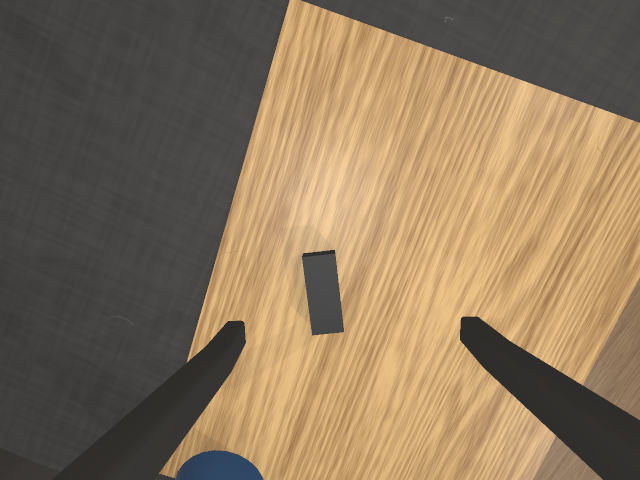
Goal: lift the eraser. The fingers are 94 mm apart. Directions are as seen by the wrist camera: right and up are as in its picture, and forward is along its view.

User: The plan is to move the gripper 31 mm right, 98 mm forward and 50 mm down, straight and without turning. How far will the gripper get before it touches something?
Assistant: About 102 mm

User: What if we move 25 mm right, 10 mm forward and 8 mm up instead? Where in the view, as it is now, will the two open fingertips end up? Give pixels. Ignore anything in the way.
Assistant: (303, 311) and (505, 307)

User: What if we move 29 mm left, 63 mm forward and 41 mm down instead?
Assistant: (221, 370) and (371, 367)

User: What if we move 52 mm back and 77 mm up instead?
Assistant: (205, 113) and (537, 102)

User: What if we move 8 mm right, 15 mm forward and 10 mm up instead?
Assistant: (269, 304) and (464, 301)
